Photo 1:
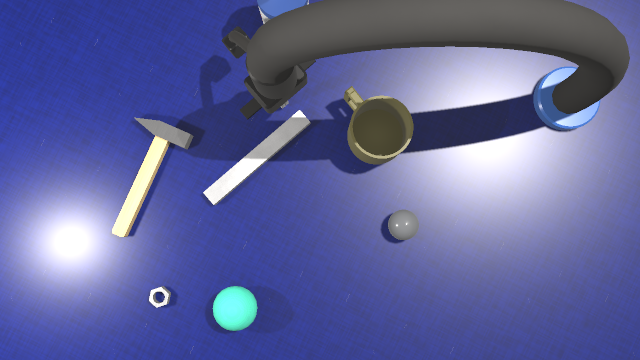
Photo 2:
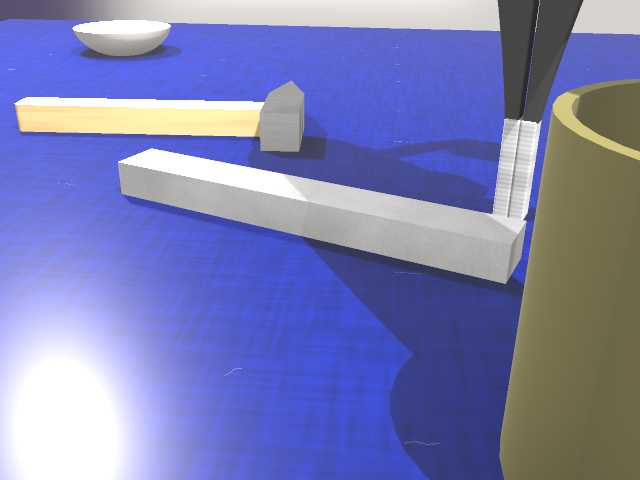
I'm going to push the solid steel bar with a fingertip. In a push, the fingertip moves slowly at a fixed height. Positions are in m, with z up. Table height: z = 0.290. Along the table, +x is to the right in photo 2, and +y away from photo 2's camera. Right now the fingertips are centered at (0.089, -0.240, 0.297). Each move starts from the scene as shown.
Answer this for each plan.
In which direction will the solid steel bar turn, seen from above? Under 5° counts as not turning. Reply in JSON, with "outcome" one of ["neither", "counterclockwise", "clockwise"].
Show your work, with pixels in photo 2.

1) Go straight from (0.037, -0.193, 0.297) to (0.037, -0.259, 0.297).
Center of mass: (301, 205)
Path: (375, 175) to (386, 233)
Looking along the push, its line passes 0.034 m left of the center of mass.
Pushing on the left turns it clockwise.
Answer: {"outcome": "clockwise"}

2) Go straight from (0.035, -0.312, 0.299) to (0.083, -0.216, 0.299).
Center of mass: (301, 205)
Path: (395, 297) to (481, 189)
Looking along the push, its line passes 0.063 m right of the center of mass.
Pushing on the right turns it counterclockwise.
Answer: {"outcome": "counterclockwise"}

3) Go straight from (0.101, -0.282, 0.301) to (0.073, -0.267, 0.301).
Center of mass: (301, 205)
Path: (574, 253) to (484, 234)
Looking along the push, its line passes 0.003 m right of the center of mass.
That leaves almost no lever to turn it.
Answer: {"outcome": "neither"}

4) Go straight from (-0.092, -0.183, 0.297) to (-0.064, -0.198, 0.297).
Center of mass: (301, 205)
Path: (109, 165) to (161, 176)
The line of the push goes through the center of mass.
That leaves almost no lever to turn it.
Answer: {"outcome": "neither"}
